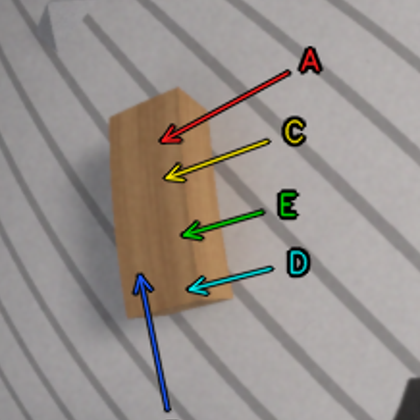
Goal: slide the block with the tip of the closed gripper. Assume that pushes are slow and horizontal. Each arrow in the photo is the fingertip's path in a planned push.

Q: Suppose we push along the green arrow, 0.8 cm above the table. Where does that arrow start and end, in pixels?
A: From (262, 212) to (184, 235)

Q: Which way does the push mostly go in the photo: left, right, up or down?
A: left

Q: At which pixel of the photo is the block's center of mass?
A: (166, 205)

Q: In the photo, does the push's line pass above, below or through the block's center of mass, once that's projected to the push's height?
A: Below it

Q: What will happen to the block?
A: It slides, and turns clockwise by about 25° (seen from above).
